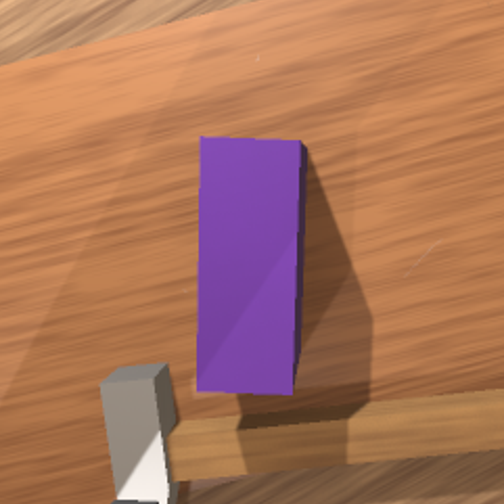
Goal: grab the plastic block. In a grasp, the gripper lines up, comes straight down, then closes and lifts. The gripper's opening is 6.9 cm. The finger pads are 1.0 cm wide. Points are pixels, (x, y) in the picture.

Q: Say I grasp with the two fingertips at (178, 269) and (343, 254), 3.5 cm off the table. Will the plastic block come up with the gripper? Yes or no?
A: Yes
